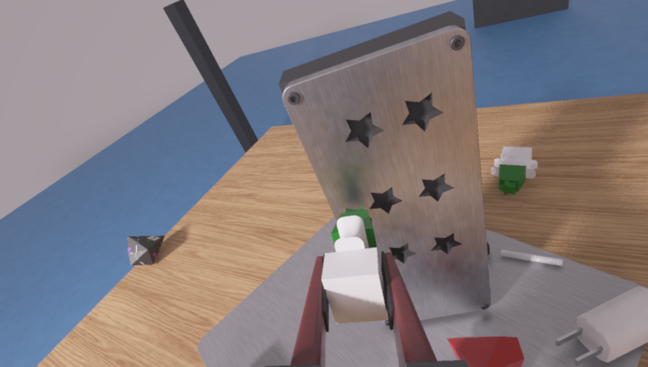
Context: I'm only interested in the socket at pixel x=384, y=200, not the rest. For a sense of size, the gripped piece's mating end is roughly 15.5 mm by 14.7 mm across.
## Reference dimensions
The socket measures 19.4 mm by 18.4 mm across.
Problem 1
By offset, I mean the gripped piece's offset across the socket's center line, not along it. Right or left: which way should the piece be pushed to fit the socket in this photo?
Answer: It should be pushed to the right.
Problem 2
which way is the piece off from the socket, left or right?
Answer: left
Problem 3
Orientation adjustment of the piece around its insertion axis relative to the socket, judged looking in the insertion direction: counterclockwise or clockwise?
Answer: counterclockwise
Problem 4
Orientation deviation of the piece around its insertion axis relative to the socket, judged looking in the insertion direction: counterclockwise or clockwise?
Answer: clockwise
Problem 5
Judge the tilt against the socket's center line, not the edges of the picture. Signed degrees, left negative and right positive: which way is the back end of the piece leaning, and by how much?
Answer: -3°
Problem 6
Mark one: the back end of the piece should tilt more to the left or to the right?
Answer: right
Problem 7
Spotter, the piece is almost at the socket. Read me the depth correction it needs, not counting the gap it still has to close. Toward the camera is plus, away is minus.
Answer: +1 mm
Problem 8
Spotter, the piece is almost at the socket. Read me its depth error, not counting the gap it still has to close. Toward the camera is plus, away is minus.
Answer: -1 mm
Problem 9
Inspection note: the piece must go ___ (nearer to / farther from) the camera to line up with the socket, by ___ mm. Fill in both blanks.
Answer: Nearer to, 1 mm
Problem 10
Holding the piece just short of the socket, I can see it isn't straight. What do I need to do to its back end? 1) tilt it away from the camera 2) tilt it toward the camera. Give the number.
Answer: 1
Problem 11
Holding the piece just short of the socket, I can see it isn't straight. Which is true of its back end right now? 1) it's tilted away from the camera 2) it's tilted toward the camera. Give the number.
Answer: 2
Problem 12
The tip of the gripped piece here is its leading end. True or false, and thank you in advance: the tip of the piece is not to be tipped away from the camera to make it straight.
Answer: True
